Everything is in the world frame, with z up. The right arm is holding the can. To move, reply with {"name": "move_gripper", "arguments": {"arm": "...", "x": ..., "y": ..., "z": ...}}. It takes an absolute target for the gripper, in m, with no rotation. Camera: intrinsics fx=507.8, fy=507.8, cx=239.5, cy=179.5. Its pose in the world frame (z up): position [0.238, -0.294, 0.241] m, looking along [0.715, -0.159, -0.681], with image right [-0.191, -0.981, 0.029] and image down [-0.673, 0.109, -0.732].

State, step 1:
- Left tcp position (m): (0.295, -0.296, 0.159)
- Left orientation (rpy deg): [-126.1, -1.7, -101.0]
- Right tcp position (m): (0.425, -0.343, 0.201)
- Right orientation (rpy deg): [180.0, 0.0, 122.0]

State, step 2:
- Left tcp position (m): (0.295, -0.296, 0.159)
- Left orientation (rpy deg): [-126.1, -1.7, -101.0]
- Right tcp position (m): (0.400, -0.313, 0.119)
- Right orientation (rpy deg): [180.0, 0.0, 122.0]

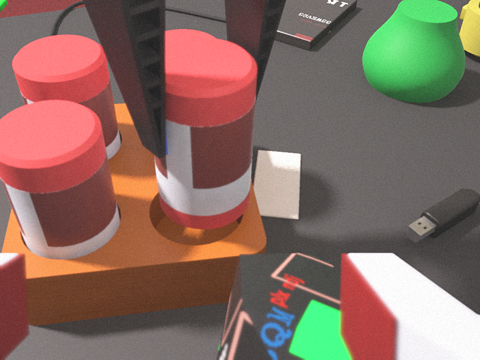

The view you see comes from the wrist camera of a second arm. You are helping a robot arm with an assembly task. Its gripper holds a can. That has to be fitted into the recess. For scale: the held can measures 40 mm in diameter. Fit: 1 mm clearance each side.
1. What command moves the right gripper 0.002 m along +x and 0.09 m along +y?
{"name": "move_gripper", "arguments": {"arm": "right", "x": 0.402, "y": -0.223, "z": 0.119}}
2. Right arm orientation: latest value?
[180.0, 0.0, 122.0]
